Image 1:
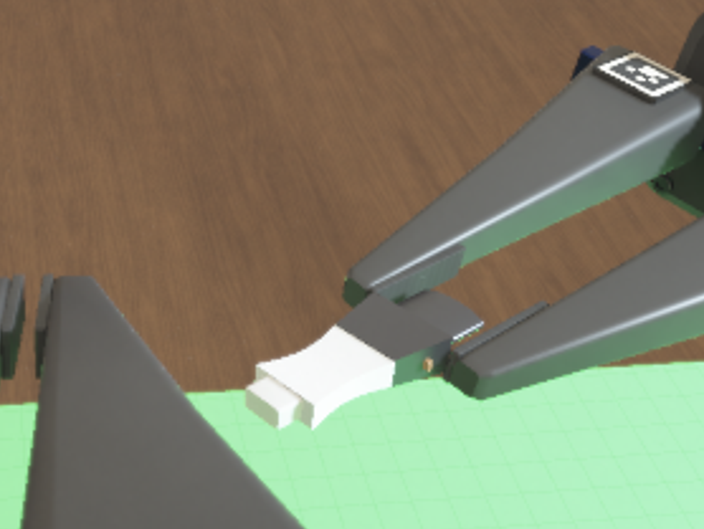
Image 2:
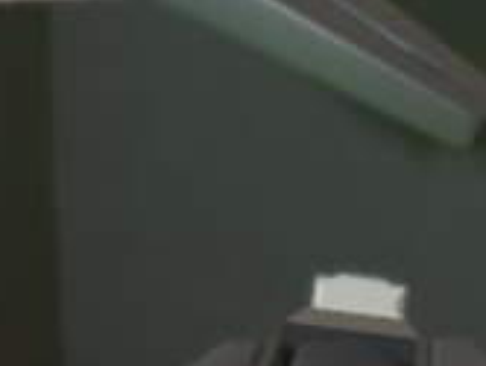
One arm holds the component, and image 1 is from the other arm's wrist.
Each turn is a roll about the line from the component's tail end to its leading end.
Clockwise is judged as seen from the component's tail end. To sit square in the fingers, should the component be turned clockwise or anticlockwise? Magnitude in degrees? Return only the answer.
anticlockwise, 8.2°

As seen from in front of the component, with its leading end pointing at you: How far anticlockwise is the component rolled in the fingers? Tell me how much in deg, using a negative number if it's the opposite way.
8.2
